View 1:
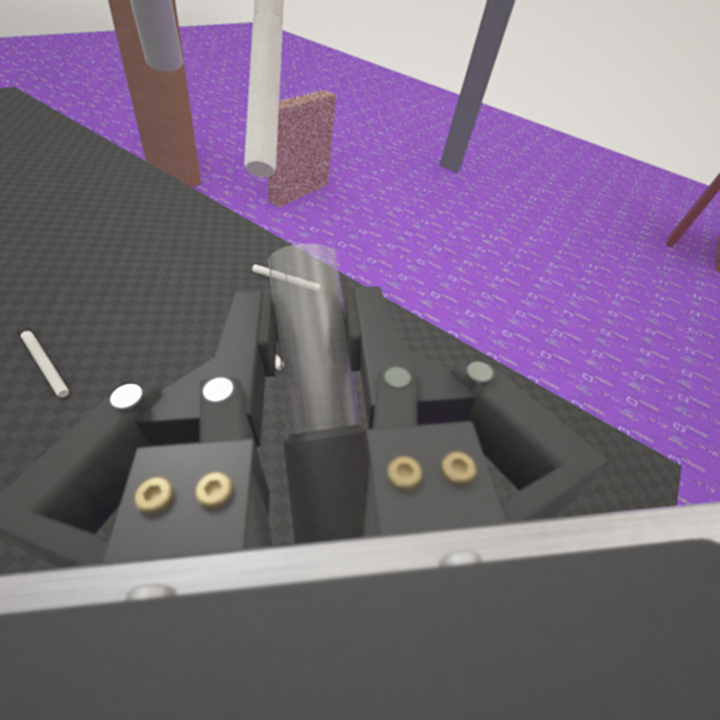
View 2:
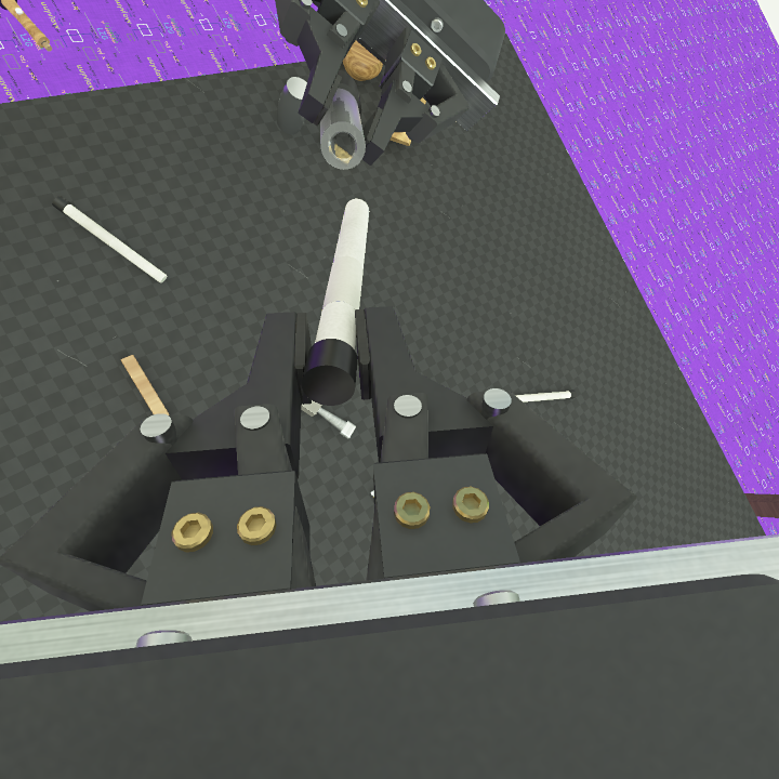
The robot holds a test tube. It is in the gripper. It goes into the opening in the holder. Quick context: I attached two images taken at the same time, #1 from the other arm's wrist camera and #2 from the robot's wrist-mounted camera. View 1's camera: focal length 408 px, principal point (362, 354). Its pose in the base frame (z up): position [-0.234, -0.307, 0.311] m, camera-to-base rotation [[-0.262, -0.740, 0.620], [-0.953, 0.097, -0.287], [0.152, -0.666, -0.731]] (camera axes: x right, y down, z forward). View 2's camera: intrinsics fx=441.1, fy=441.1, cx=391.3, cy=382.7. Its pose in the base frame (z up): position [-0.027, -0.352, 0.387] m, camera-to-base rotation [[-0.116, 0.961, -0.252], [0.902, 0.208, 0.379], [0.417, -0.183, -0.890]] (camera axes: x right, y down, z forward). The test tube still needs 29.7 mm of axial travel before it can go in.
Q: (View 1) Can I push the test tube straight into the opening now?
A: No. Tilt the test tube's back end 9° left and 2° to the far side, pivoting on its tip. Shift the test tube 7.9 mm right and 7.0 mm to the near side. Then guide it straight in.
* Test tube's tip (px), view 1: (260, 169)
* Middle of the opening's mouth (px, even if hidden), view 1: (302, 258)
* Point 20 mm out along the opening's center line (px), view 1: (292, 185)
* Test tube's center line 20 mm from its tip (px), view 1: (263, 103)
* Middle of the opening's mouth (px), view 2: (343, 146)
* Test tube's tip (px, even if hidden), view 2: (357, 210)
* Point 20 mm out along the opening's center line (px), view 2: (345, 168)
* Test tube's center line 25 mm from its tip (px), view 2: (352, 239)
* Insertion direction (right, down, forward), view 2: [-0.11, -0.73, 0.67]
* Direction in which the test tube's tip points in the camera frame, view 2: [0.00, -0.65, 0.76]
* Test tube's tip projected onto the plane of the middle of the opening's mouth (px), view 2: (352, 174)
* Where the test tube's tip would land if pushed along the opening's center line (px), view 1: (272, 272)
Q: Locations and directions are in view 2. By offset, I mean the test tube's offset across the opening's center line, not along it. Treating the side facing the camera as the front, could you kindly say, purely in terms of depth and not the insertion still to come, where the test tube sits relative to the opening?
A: Behind it
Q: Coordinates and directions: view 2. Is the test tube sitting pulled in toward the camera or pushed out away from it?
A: Pushed out away from the camera, 10.3 mm.
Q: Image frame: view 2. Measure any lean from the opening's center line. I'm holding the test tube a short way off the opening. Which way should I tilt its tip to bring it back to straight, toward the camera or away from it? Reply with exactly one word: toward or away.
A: toward
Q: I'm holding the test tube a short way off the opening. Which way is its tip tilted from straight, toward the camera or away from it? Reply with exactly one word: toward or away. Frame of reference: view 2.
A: away
